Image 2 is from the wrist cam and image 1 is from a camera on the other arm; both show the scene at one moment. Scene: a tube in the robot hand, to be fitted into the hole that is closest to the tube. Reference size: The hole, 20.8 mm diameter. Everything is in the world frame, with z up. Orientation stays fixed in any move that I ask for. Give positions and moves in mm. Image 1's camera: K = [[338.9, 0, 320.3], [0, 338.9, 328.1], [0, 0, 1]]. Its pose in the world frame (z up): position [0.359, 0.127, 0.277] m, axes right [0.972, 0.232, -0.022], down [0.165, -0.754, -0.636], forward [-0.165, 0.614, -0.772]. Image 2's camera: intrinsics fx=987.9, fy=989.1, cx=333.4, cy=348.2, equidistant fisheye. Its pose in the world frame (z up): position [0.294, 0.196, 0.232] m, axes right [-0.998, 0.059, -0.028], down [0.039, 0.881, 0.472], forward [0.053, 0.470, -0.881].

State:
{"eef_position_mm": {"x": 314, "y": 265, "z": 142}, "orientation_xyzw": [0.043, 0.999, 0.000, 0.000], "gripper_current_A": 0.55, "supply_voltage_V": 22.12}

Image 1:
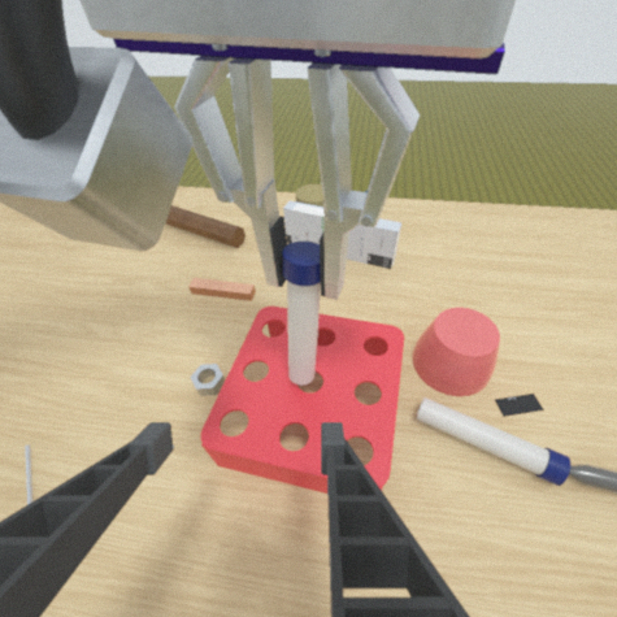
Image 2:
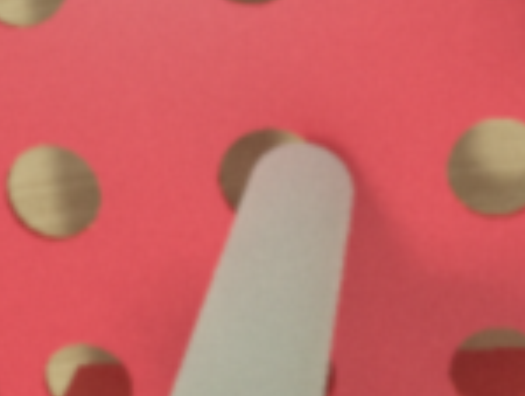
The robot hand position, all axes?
{"x": 314, "y": 265, "z": 142}

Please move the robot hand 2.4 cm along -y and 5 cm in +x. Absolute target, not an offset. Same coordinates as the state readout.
{"x": 364, "y": 241, "z": 142}

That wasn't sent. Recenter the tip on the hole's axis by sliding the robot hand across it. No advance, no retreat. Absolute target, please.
{"x": 321, "y": 265, "z": 142}
